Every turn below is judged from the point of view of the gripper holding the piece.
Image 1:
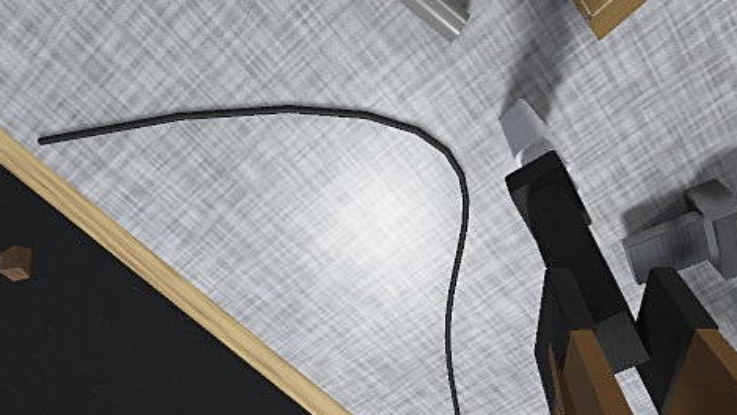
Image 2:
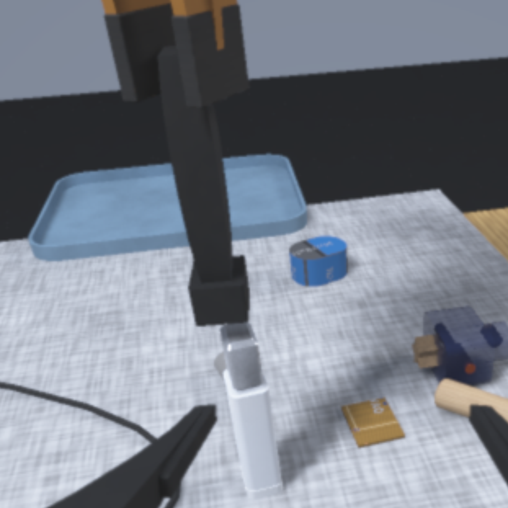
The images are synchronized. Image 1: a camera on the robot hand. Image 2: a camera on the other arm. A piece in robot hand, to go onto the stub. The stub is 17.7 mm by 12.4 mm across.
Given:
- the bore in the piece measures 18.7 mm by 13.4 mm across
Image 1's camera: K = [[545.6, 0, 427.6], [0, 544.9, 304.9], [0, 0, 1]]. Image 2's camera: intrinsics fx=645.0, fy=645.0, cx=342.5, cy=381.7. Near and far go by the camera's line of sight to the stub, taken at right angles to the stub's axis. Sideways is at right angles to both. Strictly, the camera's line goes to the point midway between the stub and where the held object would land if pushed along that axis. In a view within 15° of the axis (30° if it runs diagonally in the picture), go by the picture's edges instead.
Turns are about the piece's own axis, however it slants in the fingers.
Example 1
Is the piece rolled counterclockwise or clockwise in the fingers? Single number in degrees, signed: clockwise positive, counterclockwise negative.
-31.7
